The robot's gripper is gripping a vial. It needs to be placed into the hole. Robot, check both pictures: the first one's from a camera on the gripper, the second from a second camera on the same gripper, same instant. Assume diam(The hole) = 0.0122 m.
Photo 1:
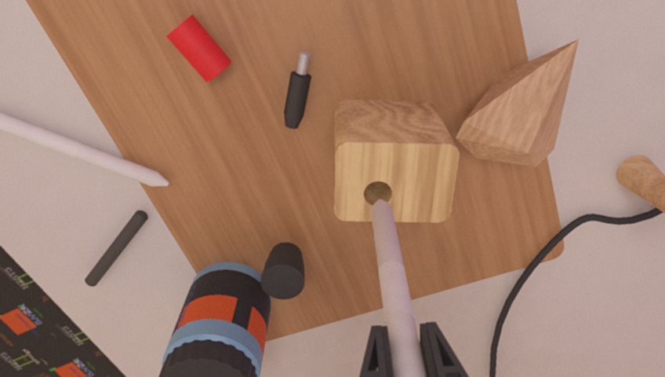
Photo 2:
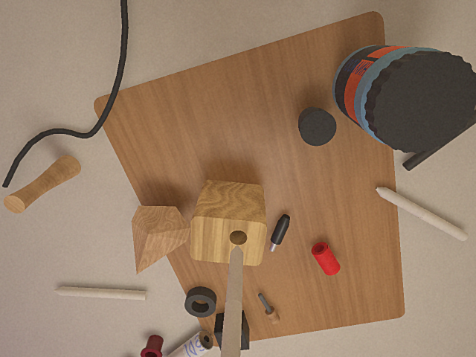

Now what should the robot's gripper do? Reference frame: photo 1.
It's lined up and straight, so push it straight in.

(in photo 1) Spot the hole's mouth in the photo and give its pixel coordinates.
(377, 193)

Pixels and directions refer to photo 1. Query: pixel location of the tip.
(379, 201)

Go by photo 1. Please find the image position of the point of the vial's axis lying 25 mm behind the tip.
(385, 234)

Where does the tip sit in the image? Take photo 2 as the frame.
(237, 246)

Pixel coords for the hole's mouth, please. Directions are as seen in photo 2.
(238, 237)

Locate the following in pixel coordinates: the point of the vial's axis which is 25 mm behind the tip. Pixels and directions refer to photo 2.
(235, 274)

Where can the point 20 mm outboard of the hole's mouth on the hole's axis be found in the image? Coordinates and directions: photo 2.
(237, 257)

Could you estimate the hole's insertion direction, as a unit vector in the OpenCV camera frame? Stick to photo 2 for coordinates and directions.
[0.04, -0.43, 0.90]

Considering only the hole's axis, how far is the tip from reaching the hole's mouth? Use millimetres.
8.1 mm

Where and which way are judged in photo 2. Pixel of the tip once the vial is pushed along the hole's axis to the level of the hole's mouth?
(237, 238)

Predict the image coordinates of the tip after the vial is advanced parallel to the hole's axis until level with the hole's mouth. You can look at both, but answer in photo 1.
(378, 191)
